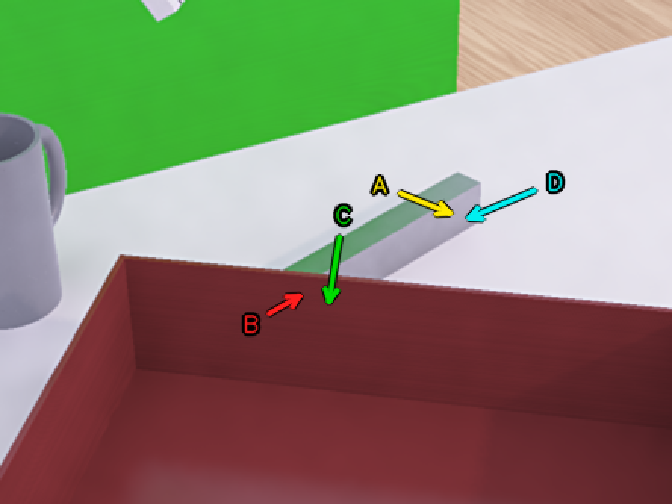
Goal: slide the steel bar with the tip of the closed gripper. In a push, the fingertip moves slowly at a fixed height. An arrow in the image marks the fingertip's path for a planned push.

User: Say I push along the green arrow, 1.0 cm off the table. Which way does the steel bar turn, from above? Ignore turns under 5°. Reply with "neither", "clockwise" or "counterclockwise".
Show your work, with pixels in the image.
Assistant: The push goes from (339, 236) to (329, 301).
In the image, it goes mostly down.
The center of mass is at (386, 244). Projected to the push's height, it's at (386, 250).
The push's line passes left of the center of mass.
Pushing down, left of the center of mass, turns it counterclockwise.
Answer: counterclockwise
